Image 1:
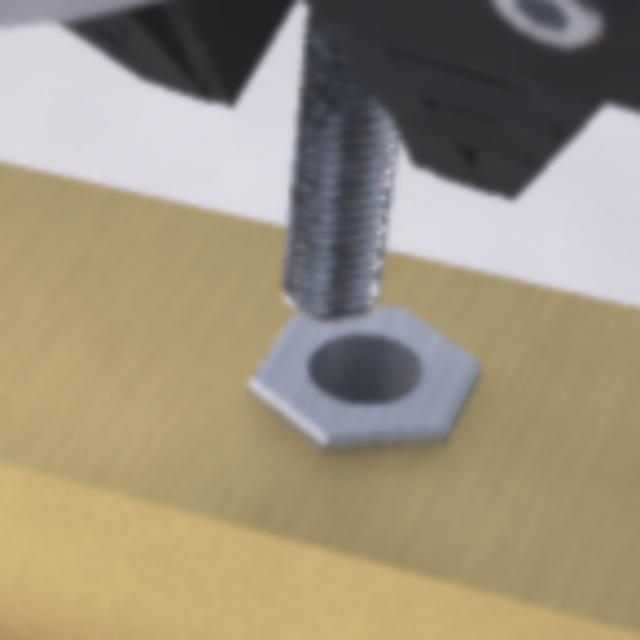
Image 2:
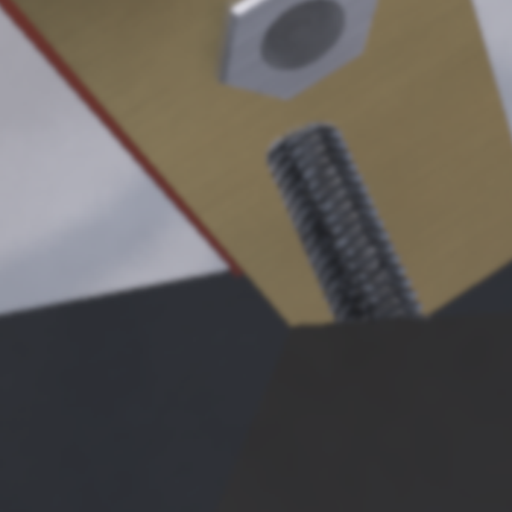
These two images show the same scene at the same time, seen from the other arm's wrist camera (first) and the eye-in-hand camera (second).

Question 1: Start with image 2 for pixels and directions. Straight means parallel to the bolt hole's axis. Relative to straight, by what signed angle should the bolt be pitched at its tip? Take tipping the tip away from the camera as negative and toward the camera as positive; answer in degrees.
-5°
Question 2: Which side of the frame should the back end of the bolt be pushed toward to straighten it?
Right
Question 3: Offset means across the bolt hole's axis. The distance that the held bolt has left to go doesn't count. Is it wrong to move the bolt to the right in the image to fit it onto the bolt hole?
No
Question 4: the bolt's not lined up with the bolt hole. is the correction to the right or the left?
to the right
